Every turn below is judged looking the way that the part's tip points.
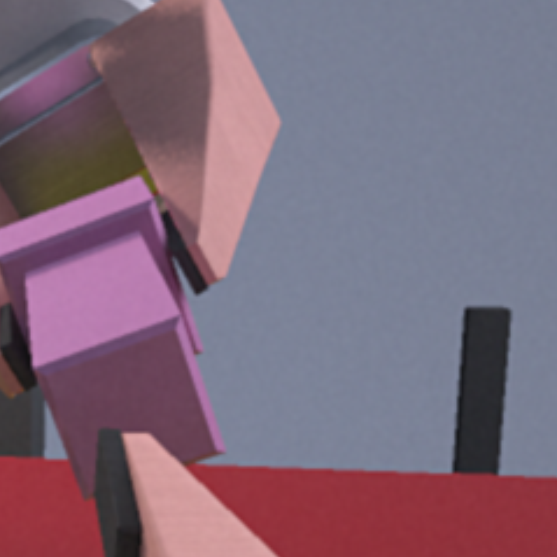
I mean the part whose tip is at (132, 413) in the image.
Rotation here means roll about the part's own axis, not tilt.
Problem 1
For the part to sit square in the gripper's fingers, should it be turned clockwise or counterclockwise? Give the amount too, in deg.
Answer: Clockwise, 10 degrees
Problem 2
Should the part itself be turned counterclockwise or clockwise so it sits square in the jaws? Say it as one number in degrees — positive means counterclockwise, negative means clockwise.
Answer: -10
